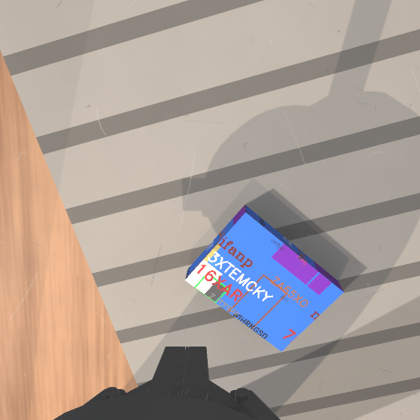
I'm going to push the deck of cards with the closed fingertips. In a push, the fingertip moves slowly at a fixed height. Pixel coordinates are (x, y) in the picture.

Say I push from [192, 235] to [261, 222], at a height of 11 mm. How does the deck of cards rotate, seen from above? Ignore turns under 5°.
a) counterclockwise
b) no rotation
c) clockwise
c
